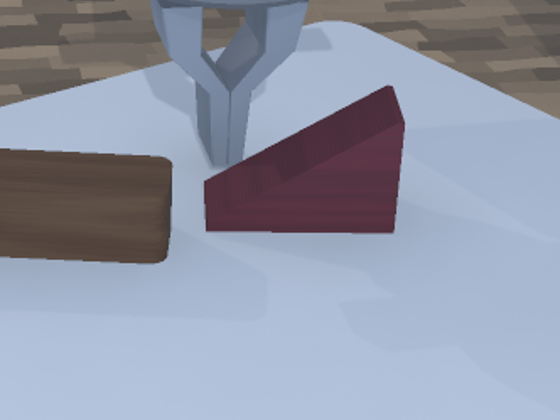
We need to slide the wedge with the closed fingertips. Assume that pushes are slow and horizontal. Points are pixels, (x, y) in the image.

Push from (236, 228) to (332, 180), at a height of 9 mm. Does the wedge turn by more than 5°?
Yes.
